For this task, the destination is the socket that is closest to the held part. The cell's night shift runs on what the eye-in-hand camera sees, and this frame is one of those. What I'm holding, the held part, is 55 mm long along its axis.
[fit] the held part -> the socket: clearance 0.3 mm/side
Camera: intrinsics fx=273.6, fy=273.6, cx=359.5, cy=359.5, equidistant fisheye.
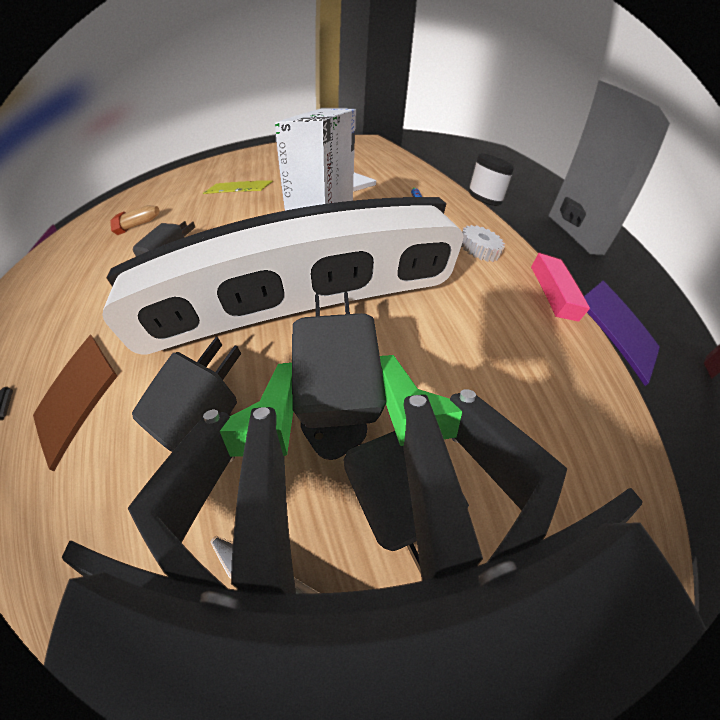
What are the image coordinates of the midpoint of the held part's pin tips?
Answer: (331, 297)

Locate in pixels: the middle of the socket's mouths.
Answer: (343, 274)

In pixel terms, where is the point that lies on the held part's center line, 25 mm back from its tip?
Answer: (334, 346)

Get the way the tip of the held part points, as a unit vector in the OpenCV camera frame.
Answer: [-0.11, -0.90, 0.43]

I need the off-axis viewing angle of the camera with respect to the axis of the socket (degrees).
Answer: 42

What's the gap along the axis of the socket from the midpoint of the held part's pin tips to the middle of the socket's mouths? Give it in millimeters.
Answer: 13 mm

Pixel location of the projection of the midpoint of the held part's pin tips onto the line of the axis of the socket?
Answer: (350, 292)

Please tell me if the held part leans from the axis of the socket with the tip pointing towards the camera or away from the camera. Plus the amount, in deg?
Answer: 4° towards

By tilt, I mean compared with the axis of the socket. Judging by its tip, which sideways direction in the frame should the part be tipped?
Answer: Left

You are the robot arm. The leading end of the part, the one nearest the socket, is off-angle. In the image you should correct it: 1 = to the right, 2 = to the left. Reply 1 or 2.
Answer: 2

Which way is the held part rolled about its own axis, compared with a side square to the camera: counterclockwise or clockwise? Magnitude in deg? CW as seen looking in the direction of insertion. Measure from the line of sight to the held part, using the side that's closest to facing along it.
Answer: 0°

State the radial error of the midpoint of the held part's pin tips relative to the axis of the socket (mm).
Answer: 9
